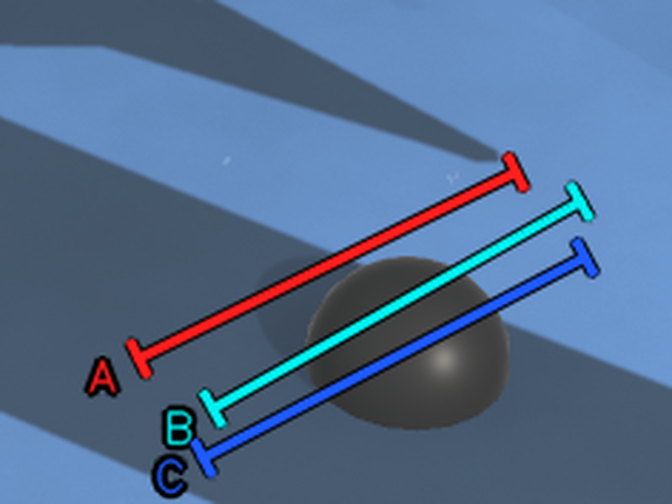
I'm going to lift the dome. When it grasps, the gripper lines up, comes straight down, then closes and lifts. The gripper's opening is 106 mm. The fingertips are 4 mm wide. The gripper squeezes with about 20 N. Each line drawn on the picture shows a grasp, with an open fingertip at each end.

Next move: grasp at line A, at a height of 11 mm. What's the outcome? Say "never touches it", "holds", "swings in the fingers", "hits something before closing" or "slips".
never touches it
